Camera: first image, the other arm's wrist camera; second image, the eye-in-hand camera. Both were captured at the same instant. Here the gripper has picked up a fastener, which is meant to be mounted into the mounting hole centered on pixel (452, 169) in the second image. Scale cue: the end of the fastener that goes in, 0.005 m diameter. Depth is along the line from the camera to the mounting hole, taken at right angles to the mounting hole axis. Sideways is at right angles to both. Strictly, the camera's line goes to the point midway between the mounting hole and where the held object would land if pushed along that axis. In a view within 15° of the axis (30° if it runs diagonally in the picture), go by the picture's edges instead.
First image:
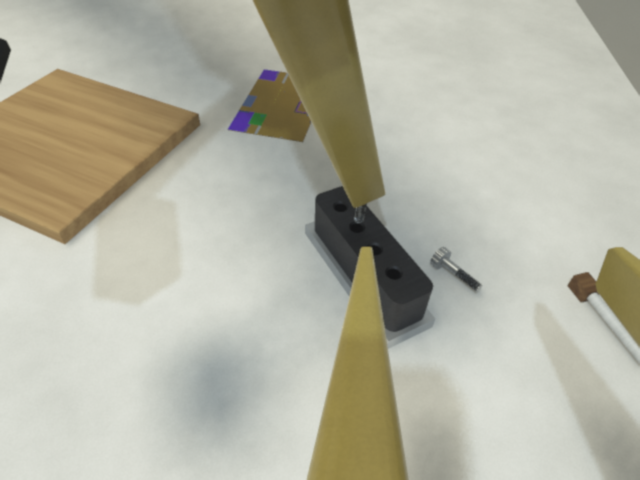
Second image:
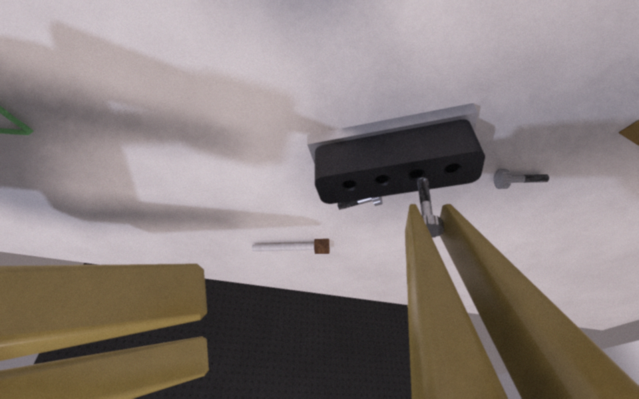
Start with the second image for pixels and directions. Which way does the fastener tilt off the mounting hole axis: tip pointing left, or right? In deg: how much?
right, 5°

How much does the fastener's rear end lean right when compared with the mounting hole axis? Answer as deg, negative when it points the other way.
-5

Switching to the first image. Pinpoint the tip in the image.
x=358, y=219

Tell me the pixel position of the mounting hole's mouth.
x=340, y=206

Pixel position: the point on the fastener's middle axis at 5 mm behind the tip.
x=360, y=212

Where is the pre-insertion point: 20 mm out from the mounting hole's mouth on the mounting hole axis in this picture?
x=343, y=176

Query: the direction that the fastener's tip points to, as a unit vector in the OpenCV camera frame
[-0.07, 0.61, 0.79]

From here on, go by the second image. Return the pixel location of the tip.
x=422, y=180

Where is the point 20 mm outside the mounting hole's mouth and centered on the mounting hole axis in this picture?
x=464, y=203

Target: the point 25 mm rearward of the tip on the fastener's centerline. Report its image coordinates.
x=428, y=225

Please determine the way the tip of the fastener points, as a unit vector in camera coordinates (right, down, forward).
[0.09, -0.79, 0.60]

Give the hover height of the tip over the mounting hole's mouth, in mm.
2.2 mm

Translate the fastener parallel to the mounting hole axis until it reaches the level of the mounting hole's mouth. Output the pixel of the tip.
x=421, y=177

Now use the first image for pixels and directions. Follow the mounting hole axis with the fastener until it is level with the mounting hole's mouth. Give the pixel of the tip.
x=358, y=222

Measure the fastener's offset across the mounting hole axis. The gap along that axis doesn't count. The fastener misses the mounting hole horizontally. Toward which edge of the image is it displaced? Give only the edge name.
right

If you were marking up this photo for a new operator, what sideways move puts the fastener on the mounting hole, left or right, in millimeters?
Left, 9.7 mm
